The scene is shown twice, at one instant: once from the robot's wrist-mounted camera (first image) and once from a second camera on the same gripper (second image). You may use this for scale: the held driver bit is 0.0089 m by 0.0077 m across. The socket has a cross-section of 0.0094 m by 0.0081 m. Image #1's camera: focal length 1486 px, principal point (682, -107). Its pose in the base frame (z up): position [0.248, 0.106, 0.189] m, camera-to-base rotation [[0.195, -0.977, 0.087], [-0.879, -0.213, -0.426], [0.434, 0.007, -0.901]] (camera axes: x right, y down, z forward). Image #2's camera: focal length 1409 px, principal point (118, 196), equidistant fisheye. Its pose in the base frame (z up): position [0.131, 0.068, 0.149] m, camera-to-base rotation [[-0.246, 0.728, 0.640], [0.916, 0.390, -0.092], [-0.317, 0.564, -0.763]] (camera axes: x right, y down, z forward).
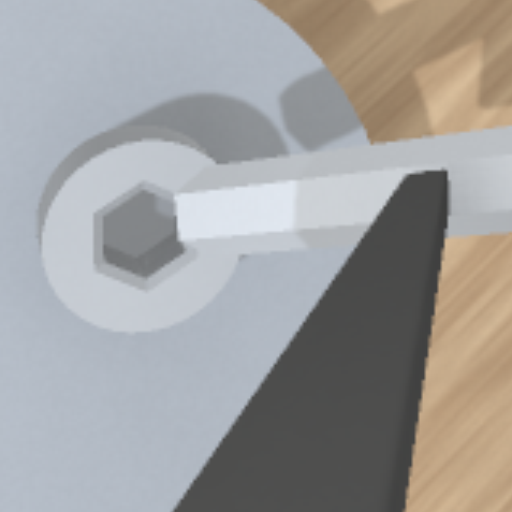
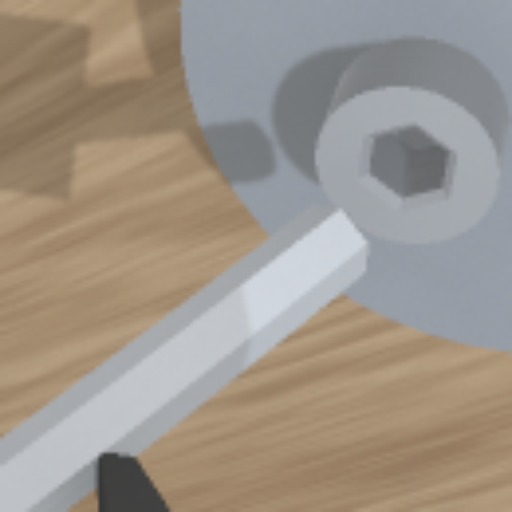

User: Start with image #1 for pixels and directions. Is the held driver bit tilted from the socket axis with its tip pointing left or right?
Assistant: Left
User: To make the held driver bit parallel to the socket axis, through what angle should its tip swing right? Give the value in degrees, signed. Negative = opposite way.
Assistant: 30
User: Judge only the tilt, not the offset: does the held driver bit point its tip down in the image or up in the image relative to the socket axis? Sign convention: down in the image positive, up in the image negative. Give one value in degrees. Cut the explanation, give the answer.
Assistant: 11
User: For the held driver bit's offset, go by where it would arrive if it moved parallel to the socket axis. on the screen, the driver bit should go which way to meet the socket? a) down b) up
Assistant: a
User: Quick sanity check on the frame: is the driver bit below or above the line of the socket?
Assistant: Above
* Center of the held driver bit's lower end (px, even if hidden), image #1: (205, 211)
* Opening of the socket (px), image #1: (145, 236)
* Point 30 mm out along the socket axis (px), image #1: (184, 311)
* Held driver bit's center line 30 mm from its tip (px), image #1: (421, 188)
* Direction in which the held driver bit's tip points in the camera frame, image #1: [-0.82, 0.19, 0.55]
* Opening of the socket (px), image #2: (406, 168)
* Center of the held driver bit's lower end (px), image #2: (342, 235)
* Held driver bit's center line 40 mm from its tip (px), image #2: (44, 466)
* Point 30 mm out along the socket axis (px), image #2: (354, 351)
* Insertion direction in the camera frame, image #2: [0.32, -0.56, 0.76]
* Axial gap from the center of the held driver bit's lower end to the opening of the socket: 8.9 mm
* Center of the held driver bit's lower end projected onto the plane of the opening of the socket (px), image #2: (358, 187)
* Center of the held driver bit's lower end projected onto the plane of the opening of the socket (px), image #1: (193, 195)
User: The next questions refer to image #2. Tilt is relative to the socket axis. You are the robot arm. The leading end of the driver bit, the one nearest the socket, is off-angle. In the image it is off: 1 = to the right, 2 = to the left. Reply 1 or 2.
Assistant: 1
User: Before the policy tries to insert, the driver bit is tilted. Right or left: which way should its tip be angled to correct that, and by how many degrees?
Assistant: Left, 29 degrees
